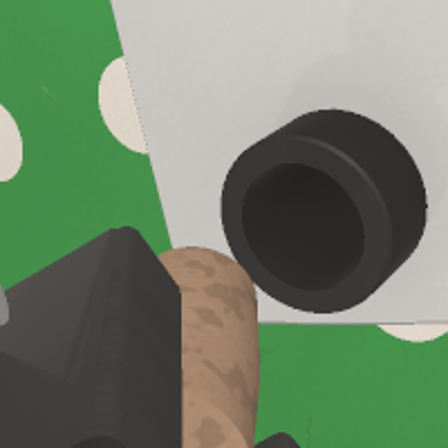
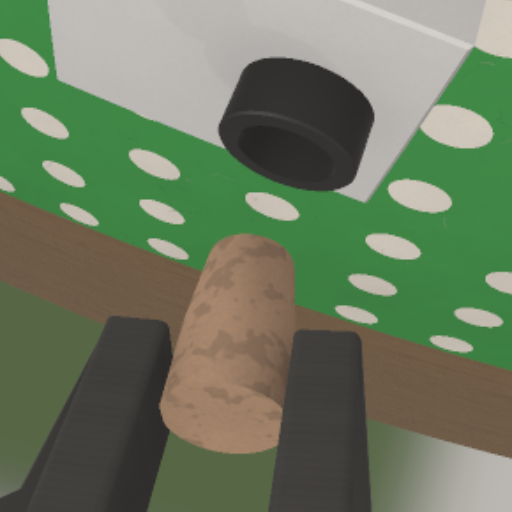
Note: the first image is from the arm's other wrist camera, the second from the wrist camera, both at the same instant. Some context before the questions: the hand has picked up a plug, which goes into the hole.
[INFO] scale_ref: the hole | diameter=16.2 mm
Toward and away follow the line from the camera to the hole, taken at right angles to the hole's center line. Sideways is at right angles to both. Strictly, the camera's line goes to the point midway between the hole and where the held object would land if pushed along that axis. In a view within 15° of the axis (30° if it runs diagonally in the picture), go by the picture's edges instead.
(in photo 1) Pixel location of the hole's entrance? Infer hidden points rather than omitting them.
[301, 228]
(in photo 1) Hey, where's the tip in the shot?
[195, 300]
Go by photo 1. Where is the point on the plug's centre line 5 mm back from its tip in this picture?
[188, 324]
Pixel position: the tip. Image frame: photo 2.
[251, 264]
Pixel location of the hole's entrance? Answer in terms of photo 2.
[285, 155]
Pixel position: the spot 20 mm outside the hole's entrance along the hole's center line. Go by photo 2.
[241, 269]
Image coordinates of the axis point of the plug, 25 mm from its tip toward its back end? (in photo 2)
[227, 400]
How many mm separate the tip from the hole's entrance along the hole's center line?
18 mm
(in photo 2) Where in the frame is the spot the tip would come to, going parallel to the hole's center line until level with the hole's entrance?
[288, 166]
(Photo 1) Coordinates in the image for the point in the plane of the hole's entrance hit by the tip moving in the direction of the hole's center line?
[279, 237]
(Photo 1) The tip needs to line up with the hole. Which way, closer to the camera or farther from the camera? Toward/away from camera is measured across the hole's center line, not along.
Closer
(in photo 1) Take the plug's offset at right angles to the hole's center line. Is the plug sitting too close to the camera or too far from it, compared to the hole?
Too far
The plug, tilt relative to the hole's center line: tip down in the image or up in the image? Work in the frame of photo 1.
Up
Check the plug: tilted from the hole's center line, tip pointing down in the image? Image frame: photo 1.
No
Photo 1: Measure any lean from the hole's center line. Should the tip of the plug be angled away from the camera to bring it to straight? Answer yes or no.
no
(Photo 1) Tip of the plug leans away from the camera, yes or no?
Yes
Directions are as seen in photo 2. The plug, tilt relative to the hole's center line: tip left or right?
Left
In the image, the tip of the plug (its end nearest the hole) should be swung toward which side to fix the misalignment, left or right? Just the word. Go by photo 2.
right
